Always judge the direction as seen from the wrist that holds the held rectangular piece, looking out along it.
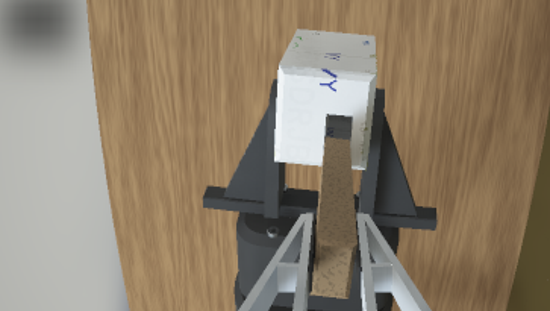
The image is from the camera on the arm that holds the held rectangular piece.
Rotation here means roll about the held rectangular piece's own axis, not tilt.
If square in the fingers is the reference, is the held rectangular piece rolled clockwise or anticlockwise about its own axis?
clockwise
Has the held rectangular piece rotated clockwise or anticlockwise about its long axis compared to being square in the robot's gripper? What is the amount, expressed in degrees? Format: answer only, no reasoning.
clockwise, 7.2 deg
